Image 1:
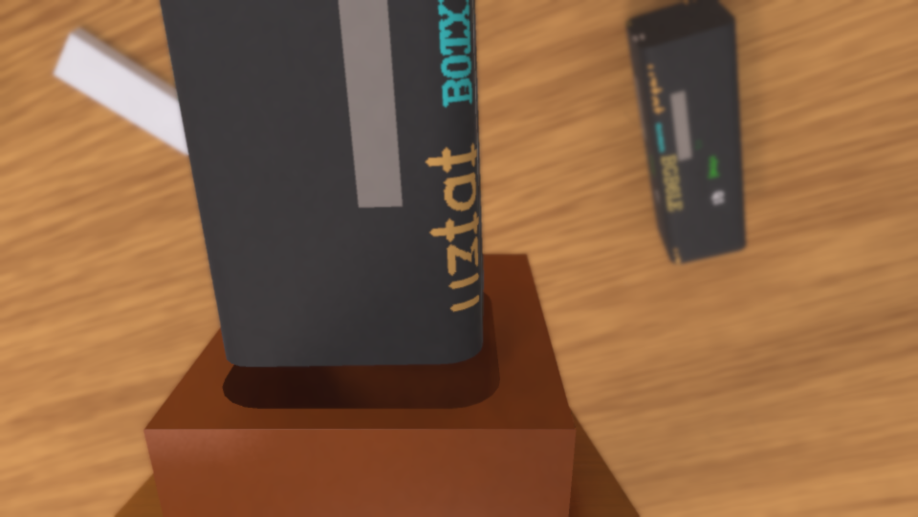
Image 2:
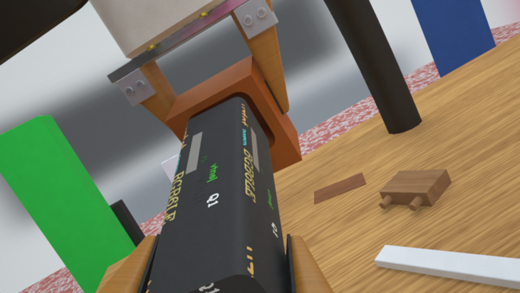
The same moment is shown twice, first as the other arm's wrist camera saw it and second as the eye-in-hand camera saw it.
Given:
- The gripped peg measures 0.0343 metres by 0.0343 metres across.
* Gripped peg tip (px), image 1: (370, 309)
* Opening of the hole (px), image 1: (373, 335)
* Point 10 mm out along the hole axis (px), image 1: (370, 278)
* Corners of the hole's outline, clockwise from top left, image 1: (284, 284), (489, 284), (503, 408), (206, 408)
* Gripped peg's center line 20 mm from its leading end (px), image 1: (357, 179)
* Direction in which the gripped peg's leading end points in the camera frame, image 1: [0.04, 0.94, 0.33]
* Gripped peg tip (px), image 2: (228, 134)
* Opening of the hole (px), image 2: (232, 132)
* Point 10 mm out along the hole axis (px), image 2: (230, 141)
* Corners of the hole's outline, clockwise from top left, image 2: (182, 120), (244, 86), (279, 143), (221, 171)
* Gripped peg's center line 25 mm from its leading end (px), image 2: (227, 160)
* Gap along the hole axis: 6.1 mm
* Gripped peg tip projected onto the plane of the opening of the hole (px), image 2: (229, 128)
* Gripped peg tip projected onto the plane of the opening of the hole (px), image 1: (372, 344)
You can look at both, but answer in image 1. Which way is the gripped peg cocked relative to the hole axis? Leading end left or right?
Right
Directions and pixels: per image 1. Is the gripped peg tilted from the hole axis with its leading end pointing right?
Yes
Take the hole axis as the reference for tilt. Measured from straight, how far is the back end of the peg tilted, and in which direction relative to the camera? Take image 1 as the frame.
3°, away from the camera
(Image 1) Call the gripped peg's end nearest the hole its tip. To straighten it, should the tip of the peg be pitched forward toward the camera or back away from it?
The tip should be pitched back away from the camera.
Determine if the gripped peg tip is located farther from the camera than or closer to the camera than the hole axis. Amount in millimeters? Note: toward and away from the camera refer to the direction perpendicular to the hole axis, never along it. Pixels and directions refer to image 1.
2.7 mm closer
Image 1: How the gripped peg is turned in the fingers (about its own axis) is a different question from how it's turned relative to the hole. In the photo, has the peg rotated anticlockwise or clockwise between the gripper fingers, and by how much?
It has rotated 27° anticlockwise between the fingers.
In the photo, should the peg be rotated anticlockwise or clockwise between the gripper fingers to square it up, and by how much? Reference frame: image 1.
It should be rotated 27° clockwise between the fingers.
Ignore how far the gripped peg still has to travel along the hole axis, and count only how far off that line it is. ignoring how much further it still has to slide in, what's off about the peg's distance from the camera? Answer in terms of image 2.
it's too close
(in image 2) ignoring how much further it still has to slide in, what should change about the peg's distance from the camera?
make it farther
